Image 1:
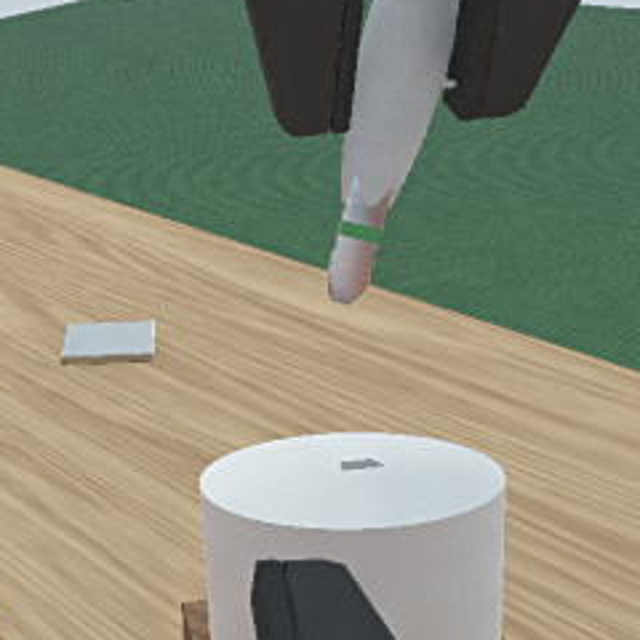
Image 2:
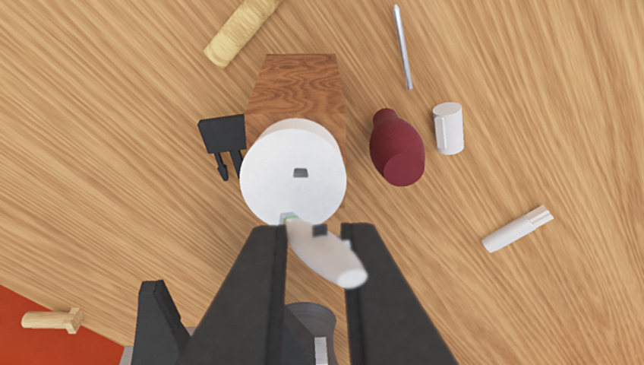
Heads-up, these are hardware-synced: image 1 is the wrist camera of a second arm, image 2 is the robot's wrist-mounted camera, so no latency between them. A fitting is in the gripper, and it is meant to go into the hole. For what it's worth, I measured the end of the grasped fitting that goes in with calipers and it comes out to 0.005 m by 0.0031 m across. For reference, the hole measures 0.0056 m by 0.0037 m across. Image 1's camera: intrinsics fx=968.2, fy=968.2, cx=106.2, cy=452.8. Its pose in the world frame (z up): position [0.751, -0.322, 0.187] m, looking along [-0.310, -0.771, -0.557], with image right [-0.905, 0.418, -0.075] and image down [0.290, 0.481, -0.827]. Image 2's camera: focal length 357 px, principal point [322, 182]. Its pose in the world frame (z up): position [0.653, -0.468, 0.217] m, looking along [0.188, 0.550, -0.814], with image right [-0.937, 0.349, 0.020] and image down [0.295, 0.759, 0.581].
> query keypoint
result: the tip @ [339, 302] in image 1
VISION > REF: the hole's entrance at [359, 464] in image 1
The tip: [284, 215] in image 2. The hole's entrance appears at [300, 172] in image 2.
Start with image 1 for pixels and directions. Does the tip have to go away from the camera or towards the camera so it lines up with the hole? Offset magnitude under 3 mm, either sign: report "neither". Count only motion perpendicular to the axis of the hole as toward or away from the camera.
away

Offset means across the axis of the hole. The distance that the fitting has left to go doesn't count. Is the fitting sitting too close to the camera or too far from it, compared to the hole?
Too close

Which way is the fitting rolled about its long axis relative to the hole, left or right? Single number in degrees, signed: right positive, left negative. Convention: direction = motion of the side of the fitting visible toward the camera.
1

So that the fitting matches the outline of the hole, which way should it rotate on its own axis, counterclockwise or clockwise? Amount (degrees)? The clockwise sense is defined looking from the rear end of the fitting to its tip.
clockwise, 1 deg

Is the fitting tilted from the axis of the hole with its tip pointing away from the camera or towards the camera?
towards

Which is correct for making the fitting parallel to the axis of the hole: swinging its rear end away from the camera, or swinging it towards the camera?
towards

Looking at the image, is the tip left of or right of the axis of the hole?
left

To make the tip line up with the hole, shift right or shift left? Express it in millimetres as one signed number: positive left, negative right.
-2.0

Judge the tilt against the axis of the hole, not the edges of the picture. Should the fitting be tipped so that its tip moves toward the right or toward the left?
Its tip should move toward the right.

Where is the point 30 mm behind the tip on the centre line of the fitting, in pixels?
[406, 44]

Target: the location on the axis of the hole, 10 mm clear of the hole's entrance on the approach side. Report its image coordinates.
[358, 390]

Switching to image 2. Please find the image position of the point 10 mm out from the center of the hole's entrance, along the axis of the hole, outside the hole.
[299, 181]

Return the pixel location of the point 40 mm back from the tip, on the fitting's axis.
[336, 264]

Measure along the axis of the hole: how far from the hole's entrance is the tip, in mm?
22.4 mm

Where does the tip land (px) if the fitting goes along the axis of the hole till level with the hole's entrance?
[290, 190]

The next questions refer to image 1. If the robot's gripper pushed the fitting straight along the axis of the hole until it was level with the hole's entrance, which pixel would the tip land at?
[343, 482]
